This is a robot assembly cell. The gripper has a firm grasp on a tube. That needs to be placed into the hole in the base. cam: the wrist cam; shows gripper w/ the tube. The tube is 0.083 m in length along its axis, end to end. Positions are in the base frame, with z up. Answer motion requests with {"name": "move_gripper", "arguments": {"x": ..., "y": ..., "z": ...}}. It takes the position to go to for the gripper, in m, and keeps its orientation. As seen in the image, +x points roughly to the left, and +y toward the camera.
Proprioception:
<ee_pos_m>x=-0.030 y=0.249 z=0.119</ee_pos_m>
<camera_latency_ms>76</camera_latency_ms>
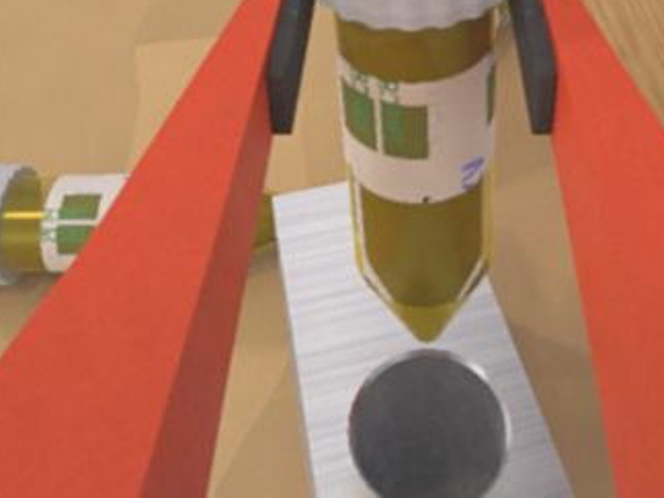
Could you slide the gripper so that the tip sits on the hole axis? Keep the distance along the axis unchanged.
{"name": "move_gripper", "arguments": {"x": -0.032, "y": 0.260, "z": 0.119}}
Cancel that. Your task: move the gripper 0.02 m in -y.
{"name": "move_gripper", "arguments": {"x": -0.030, "y": 0.229, "z": 0.119}}
